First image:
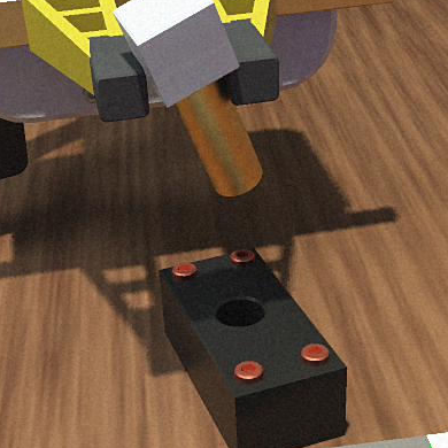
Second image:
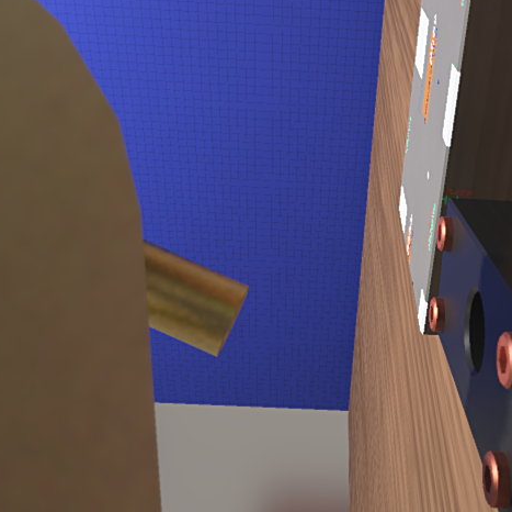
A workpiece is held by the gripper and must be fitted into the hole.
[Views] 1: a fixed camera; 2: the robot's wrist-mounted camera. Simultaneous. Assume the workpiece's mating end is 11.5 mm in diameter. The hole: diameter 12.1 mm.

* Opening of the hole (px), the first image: x=240, y=311
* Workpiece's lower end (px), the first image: x=238, y=178
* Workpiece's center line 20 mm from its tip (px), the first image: x=207, y=108
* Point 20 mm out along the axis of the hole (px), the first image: x=236, y=241
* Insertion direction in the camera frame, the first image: [0.06, 0.81, 0.59]
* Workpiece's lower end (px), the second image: x=233, y=320
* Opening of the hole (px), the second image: x=473, y=331
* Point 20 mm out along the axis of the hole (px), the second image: x=342, y=325
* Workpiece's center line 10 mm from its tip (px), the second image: x=173, y=294
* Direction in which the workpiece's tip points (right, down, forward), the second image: [0.91, 0.41, 0.01]
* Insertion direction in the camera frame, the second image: [1.00, 0.05, 0.02]
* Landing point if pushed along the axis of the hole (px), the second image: x=471, y=331
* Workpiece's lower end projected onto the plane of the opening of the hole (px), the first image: x=244, y=312
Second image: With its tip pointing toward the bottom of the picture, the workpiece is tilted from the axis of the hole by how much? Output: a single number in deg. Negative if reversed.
21
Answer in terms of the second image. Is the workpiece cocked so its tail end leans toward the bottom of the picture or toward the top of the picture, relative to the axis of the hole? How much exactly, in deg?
21° up
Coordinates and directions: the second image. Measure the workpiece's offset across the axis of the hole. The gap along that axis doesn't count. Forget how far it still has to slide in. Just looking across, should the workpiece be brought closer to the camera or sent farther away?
closer
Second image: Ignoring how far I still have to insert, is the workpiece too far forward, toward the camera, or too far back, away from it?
It's too far back.
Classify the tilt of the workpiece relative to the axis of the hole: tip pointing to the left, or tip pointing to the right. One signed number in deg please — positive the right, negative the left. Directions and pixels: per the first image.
17
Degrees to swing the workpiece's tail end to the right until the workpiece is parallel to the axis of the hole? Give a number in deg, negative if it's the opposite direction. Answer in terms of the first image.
17
